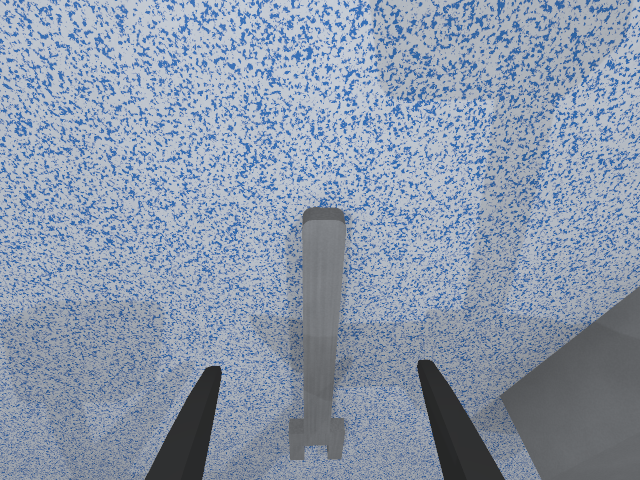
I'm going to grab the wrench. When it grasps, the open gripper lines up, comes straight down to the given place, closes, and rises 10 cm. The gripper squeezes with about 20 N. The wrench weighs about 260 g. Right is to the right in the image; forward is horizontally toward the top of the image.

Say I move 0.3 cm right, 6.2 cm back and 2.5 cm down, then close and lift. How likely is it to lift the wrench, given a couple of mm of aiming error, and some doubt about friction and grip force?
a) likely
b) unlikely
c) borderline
c
